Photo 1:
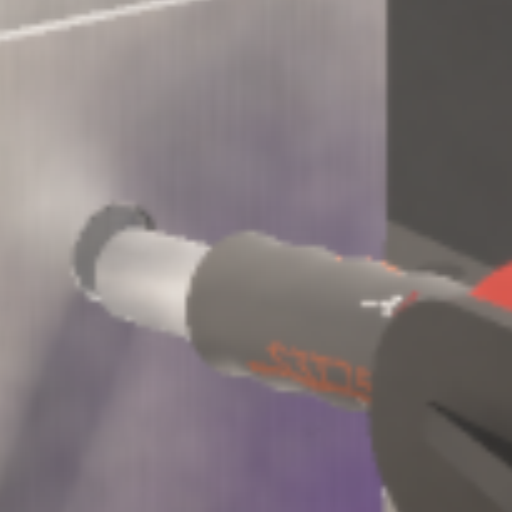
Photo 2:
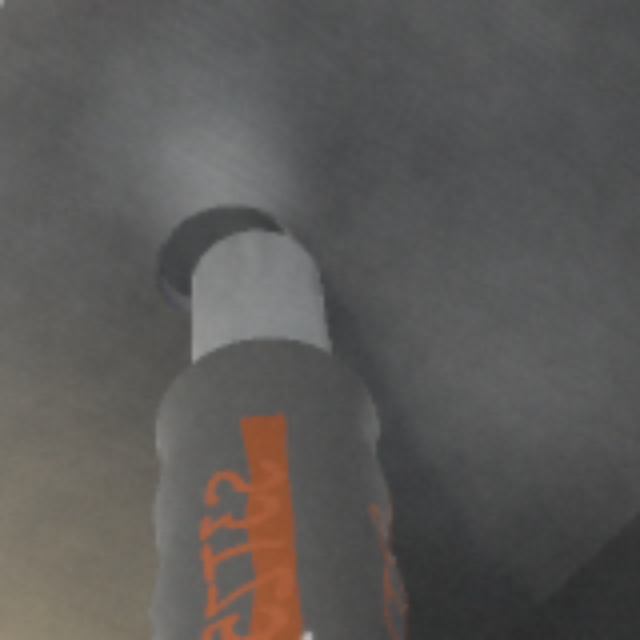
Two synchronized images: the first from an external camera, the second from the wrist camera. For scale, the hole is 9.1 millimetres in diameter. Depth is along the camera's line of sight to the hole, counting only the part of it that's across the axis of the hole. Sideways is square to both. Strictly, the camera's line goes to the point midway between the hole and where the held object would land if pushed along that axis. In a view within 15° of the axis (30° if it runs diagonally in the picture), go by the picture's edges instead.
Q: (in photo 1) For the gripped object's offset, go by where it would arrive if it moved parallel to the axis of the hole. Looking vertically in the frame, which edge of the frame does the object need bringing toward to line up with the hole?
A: The top edge

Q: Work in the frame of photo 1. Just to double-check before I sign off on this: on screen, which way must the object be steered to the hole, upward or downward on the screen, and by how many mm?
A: Upward, 1.1 mm

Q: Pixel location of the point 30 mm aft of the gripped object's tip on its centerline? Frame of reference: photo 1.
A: [329, 326]

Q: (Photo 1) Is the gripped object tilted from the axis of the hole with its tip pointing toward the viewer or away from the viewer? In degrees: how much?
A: Away, 5°

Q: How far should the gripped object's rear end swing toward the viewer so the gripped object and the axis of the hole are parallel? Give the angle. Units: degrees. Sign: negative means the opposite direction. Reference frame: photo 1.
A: -5

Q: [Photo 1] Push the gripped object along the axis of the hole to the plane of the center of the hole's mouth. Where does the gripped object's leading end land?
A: [120, 268]

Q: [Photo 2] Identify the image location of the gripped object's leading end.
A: [256, 284]

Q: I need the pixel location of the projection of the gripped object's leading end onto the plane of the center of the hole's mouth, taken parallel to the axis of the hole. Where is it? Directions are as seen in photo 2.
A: [252, 271]

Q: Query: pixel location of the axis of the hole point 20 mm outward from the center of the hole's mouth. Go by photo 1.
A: [242, 319]

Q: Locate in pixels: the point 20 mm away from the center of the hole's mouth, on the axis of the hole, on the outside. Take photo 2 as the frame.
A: [274, 459]

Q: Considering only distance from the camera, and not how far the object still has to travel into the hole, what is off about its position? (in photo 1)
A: It is too far from the camera

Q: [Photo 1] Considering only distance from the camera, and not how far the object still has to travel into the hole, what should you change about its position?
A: Move it closer to the camera

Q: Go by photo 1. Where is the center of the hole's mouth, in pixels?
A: [115, 252]

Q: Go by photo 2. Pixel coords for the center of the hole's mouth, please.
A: [227, 267]

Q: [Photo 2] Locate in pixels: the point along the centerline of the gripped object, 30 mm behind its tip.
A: [275, 563]

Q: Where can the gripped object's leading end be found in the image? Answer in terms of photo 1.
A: [130, 273]
